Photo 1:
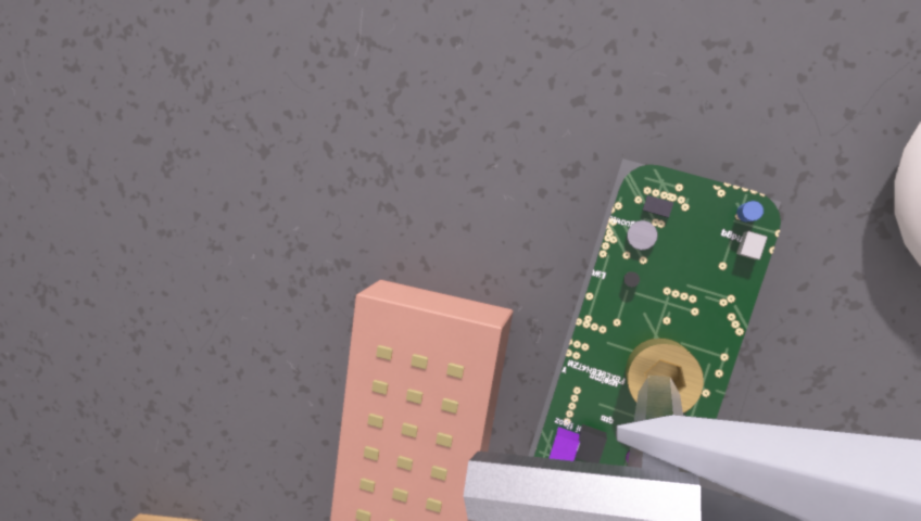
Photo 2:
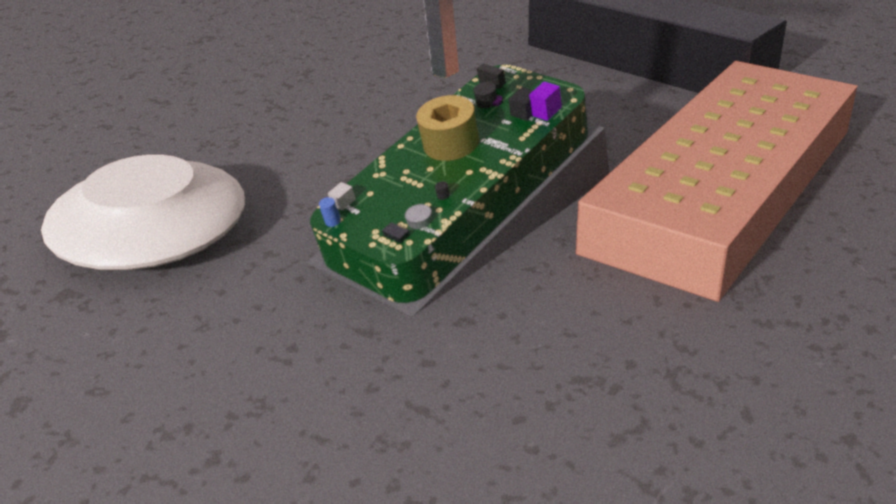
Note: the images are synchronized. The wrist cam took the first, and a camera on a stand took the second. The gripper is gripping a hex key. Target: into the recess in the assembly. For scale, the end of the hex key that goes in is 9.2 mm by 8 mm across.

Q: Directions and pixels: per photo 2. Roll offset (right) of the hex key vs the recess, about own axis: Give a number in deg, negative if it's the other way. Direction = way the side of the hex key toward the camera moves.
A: 16

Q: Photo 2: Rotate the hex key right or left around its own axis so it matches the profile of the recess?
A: left

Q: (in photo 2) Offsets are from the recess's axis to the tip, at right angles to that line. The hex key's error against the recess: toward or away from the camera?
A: Toward

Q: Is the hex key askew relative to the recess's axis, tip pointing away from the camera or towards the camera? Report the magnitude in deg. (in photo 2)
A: 2° away

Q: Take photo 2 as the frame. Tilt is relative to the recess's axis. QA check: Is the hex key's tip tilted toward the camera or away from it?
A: The tip is tilted 2° away from the camera.

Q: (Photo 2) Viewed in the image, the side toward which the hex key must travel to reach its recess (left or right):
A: Left

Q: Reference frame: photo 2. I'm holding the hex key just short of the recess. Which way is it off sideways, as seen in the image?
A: Right.

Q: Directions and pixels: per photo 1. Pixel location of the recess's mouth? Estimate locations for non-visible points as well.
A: (665, 380)

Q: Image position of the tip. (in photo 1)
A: (659, 392)

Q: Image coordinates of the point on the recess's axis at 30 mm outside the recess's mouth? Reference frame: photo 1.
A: (680, 406)

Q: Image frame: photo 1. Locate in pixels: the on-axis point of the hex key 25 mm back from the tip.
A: (659, 419)

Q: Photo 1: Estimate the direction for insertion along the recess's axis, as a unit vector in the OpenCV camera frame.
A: [0.20, 0.00, 0.98]

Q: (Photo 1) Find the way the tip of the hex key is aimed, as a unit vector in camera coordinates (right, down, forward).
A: [0.29, -0.01, 0.96]

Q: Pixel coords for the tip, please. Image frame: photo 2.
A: (445, 70)

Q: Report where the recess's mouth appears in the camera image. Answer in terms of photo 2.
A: (444, 112)

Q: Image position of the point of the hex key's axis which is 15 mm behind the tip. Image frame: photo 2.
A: (440, 26)

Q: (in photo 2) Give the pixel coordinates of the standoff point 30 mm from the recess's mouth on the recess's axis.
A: (427, 27)

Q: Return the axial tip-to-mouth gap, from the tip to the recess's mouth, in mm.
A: 15.4

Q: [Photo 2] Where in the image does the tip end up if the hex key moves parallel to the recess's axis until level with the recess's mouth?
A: (453, 112)

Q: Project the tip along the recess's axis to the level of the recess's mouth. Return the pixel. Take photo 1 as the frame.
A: (653, 380)

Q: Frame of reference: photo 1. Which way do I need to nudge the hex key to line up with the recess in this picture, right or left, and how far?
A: Right, 2.9 mm

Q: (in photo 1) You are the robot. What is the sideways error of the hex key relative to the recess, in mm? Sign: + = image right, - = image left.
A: -2.9 mm
